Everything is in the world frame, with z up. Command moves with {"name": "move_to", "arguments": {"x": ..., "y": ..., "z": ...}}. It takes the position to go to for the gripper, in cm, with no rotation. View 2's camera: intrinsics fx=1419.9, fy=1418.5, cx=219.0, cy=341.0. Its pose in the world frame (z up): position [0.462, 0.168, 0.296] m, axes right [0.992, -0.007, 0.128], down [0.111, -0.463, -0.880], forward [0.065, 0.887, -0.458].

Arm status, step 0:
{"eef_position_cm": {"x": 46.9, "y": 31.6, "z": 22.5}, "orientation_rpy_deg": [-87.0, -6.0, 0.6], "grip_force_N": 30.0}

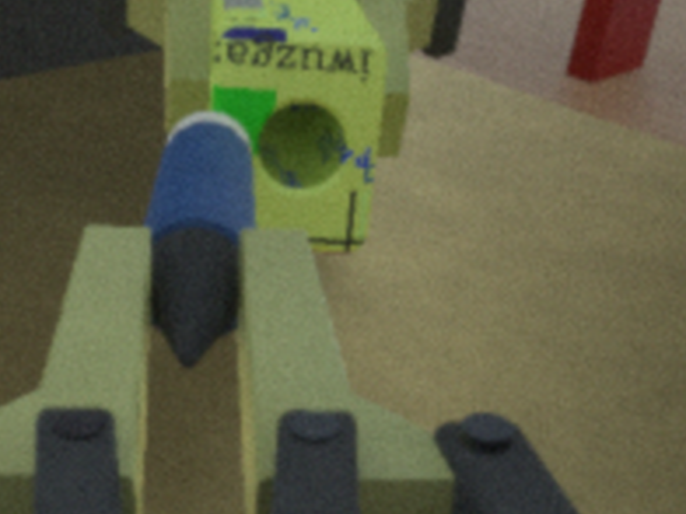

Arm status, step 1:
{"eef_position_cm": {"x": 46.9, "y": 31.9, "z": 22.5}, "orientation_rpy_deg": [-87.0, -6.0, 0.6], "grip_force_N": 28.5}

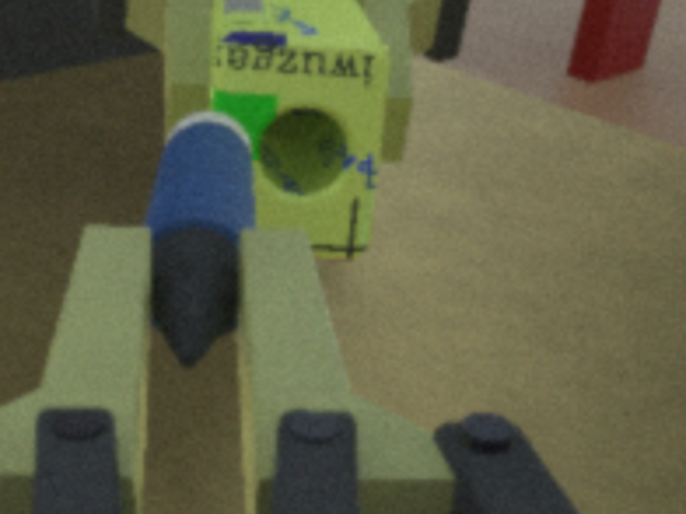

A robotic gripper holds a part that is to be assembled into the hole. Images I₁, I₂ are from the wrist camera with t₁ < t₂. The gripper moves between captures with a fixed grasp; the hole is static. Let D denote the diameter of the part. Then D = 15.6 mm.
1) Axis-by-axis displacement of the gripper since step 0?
{"x": 0.0, "y": 0.3, "z": 0.0}

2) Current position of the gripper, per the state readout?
{"x": 46.9, "y": 31.9, "z": 22.5}

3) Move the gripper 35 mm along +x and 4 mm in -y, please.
{"name": "move_to", "arguments": {"x": 50.4, "y": 31.5, "z": 22.5}}

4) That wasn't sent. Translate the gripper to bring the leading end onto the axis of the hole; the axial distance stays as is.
{"name": "move_to", "arguments": {"x": 48.6, "y": 31.9, "z": 22.7}}

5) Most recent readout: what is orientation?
[-87.0, -6.0, 0.6]
